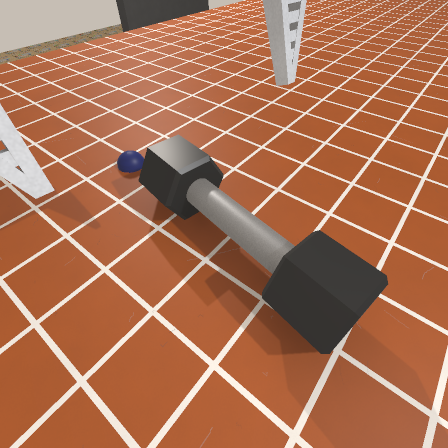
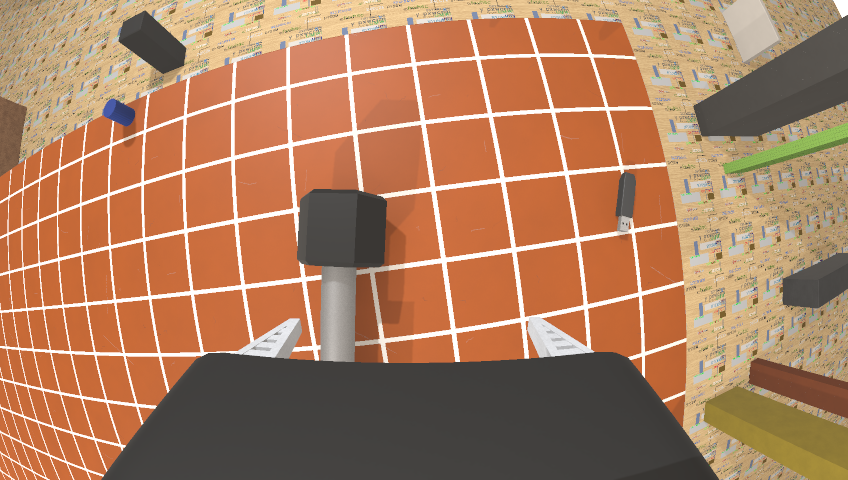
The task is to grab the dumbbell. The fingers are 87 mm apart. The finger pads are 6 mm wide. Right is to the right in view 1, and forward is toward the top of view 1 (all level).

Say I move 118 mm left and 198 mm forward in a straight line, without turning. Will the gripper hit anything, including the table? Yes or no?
No
